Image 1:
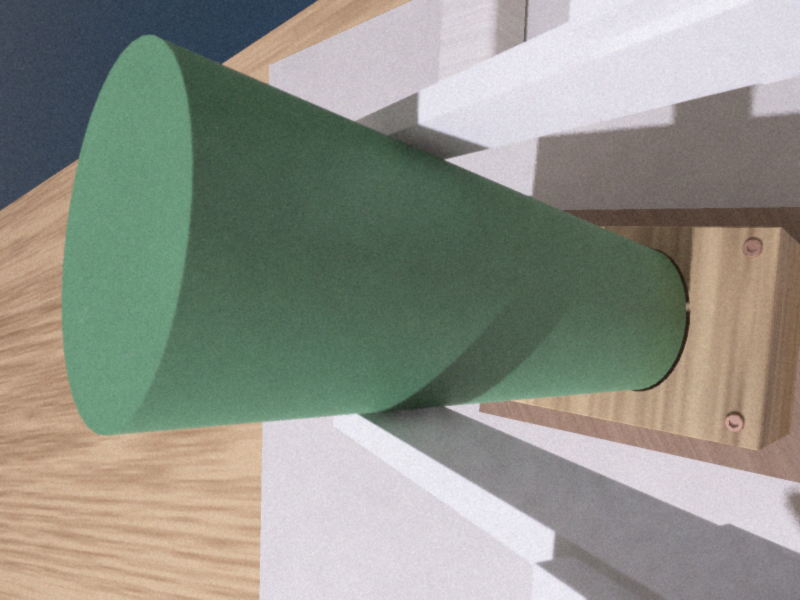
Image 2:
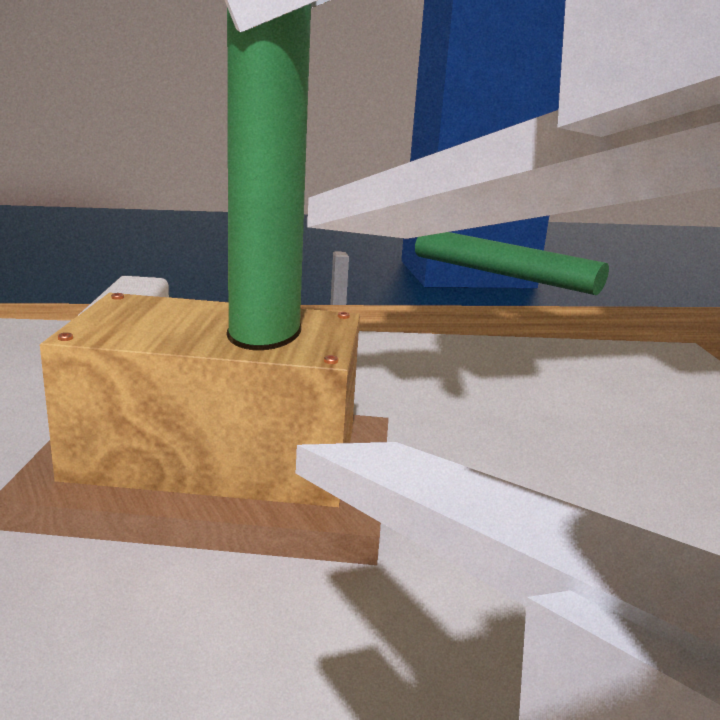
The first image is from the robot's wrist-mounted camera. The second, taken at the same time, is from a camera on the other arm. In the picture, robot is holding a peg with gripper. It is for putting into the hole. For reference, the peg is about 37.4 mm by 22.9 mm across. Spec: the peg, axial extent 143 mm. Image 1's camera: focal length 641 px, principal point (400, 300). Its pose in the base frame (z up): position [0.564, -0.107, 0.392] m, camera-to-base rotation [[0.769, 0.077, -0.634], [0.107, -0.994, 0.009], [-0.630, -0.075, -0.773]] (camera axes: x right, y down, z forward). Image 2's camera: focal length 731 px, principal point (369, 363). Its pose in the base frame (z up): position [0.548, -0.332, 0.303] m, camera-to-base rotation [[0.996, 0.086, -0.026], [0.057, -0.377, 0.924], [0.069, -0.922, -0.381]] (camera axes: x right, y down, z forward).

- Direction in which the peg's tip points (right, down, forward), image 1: [0.63, 0.08, 0.77]
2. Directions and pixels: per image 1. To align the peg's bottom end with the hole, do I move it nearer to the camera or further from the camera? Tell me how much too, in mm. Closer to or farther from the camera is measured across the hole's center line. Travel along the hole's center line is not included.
0.0 mm
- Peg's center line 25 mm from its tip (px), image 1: (604, 313)
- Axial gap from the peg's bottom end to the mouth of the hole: 1.5 mm
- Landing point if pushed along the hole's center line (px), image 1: (642, 319)
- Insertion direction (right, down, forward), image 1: [0.63, 0.07, 0.77]
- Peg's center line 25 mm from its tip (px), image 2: (266, 251)
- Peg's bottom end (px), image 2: (264, 325)
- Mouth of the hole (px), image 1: (642, 319)
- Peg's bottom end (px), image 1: (640, 319)
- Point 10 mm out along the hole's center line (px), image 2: (265, 300)
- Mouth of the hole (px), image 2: (264, 329)
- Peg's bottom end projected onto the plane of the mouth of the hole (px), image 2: (264, 329)
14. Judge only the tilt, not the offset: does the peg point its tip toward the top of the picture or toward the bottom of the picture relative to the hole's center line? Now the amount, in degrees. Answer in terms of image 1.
0.2° down
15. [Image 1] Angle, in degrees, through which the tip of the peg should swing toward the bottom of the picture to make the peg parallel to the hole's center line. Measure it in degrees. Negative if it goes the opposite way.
-0.2
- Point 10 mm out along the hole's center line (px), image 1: (628, 317)
